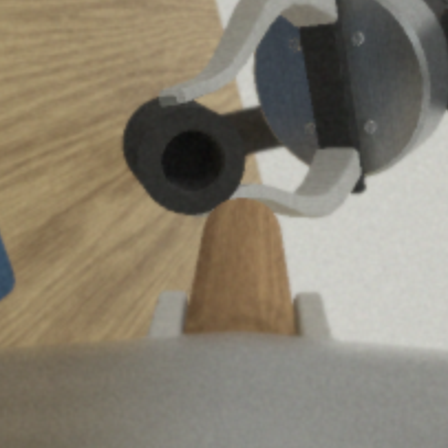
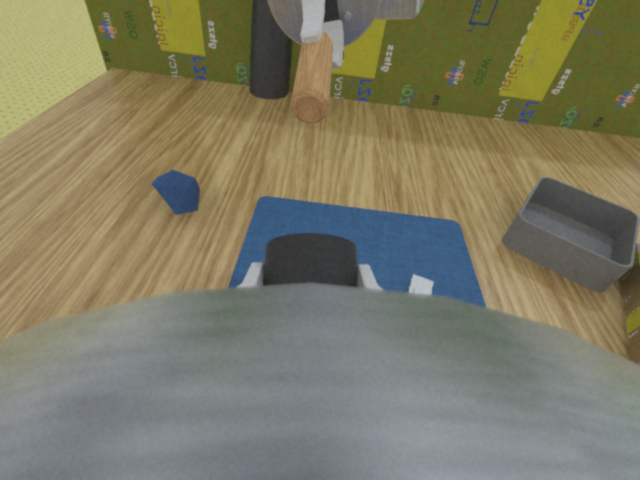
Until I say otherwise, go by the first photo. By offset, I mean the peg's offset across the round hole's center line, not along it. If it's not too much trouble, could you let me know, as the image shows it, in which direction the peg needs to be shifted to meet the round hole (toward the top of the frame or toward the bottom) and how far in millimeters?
Toward the top of the frame, 3 mm

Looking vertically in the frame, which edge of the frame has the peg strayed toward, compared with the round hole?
The bottom edge

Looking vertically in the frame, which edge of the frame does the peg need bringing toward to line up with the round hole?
The top edge

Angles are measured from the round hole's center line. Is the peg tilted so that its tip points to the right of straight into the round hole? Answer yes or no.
yes

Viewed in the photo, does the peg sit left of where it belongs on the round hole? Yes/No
Yes

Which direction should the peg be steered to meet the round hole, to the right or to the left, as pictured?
It should be steered to the right.
